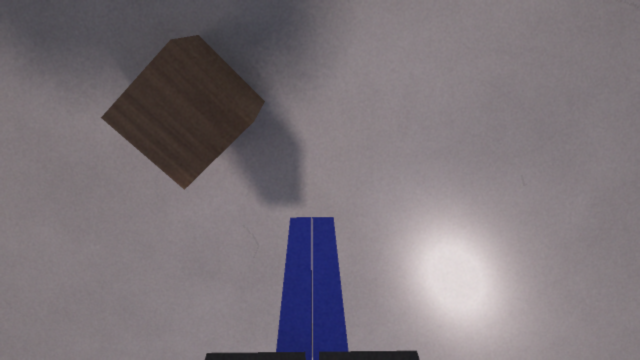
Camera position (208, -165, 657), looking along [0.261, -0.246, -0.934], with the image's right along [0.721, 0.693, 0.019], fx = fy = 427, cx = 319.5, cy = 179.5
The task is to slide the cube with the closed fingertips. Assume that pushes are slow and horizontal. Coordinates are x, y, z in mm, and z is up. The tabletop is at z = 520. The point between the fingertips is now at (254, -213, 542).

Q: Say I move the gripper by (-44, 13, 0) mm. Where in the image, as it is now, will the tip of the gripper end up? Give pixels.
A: (227, 121)

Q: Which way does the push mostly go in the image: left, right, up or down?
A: up

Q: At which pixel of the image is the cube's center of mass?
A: (191, 108)

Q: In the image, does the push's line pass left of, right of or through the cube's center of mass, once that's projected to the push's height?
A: Right of it

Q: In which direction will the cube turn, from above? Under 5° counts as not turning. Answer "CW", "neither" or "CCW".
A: CCW

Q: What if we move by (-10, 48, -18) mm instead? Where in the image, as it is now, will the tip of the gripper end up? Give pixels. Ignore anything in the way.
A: (394, 103)

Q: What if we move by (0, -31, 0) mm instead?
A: (245, 310)

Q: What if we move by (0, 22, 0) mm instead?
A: (362, 202)
